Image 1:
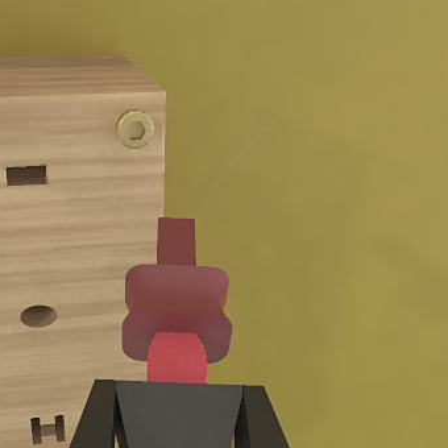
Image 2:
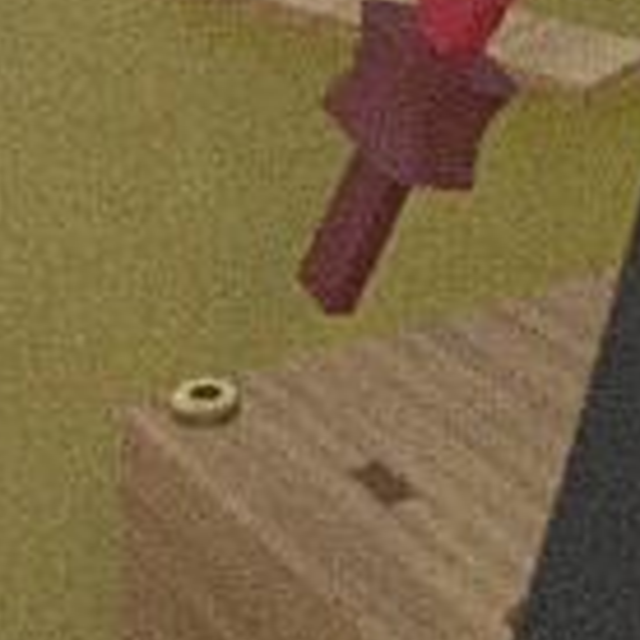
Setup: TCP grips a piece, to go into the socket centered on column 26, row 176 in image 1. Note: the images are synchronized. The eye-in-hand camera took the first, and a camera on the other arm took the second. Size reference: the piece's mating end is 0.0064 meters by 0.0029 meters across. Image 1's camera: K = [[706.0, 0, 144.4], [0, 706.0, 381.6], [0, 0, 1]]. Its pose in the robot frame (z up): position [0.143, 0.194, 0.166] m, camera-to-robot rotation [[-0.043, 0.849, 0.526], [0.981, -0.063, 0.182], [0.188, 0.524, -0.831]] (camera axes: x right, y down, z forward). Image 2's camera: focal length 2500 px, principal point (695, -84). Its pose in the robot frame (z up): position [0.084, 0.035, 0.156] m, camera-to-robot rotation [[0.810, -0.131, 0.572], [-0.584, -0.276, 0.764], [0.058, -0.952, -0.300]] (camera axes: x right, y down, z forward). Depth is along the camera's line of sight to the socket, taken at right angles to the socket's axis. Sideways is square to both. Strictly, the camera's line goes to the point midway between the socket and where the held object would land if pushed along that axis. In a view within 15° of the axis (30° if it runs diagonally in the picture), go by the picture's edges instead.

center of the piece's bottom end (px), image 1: (175, 224)
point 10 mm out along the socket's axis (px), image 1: (29, 194)
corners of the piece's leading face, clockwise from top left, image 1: (158, 216), (194, 218), (193, 231), (157, 230)
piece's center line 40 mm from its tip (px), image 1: (176, 404)
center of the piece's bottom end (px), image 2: (322, 297)
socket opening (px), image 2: (384, 481)
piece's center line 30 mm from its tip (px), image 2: (451, 20)
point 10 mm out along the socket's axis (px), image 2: (386, 375)
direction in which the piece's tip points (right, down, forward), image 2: [-0.43, 0.87, 0.24]
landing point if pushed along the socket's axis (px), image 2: (322, 339)
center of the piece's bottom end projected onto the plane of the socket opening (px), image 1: (170, 216)
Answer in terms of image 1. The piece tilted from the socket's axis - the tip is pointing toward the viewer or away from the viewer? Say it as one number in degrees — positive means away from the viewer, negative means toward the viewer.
-13
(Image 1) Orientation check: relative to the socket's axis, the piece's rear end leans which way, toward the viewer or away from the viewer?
away
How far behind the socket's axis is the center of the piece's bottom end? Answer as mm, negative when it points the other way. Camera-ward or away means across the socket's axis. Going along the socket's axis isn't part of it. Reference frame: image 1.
17.2
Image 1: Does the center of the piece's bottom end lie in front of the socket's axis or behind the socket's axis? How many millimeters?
behind, 17.2 mm
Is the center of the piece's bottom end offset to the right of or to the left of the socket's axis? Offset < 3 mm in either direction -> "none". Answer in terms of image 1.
right
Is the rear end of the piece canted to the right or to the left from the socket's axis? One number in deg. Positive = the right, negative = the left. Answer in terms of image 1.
-18
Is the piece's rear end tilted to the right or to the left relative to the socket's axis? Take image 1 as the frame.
left
